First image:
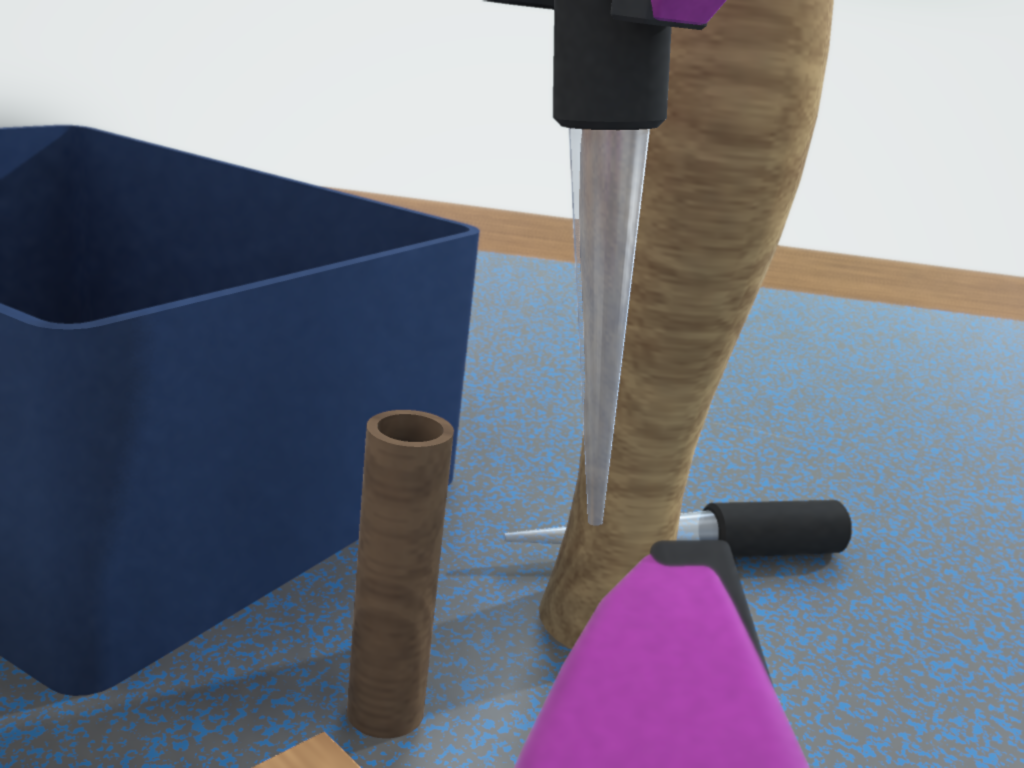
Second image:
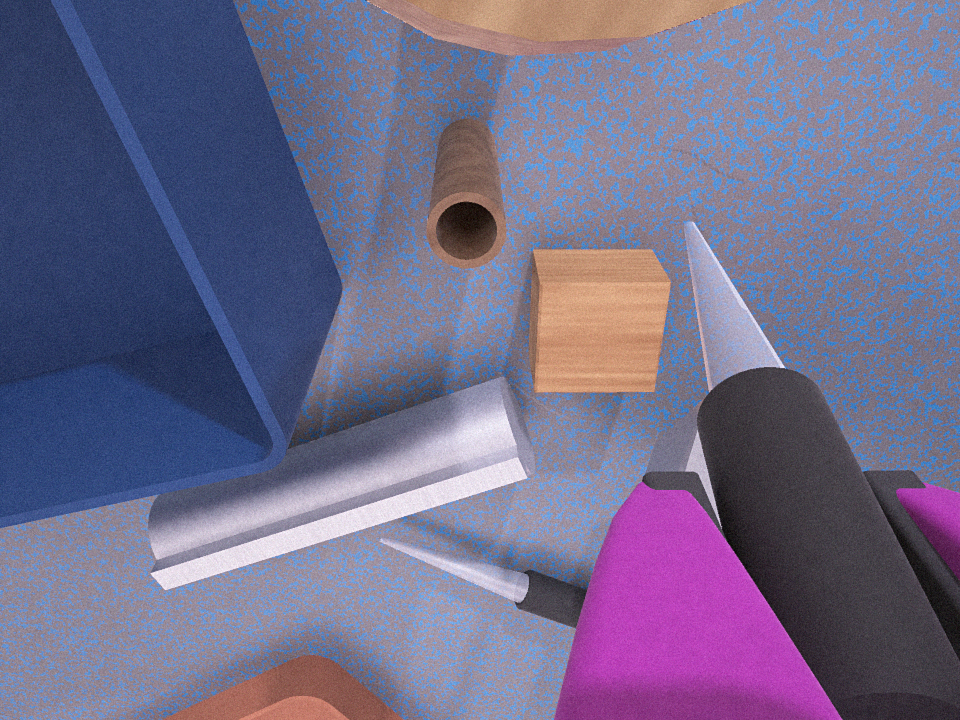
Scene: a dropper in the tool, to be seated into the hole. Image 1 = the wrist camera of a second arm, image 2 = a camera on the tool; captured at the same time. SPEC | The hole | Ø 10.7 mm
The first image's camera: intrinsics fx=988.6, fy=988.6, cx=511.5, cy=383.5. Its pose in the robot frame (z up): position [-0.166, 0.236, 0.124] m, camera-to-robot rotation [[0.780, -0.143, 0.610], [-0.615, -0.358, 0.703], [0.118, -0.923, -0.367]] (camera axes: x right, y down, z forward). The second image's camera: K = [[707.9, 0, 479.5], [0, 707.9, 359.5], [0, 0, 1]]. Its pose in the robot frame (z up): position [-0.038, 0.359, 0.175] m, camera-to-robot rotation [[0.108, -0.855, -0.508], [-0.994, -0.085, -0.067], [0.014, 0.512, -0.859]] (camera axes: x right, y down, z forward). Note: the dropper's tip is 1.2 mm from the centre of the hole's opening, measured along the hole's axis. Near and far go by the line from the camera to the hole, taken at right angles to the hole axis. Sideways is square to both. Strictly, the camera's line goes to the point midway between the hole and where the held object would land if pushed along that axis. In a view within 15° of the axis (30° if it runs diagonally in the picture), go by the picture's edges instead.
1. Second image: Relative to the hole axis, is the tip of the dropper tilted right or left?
right
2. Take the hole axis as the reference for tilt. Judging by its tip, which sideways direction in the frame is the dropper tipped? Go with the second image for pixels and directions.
Right
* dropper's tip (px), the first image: (595, 522)
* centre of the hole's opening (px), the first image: (410, 427)
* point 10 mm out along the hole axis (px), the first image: (415, 370)
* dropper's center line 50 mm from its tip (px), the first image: (608, 148)
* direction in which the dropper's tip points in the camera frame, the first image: [0.00, 0.95, 0.32]
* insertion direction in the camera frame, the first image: [-0.12, 0.92, 0.37]
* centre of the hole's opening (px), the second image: (466, 231)
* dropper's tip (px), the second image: (689, 226)
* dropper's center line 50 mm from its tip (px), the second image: (753, 398)
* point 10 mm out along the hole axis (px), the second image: (466, 253)
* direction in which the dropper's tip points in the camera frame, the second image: [0.10, -0.55, 0.83]
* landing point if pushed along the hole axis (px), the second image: (687, 224)
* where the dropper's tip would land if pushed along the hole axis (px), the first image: (594, 529)
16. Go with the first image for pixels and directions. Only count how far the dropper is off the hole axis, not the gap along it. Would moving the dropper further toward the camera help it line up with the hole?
No
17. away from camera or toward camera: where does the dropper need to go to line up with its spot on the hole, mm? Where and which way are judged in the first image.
away from camera, 25.7 mm
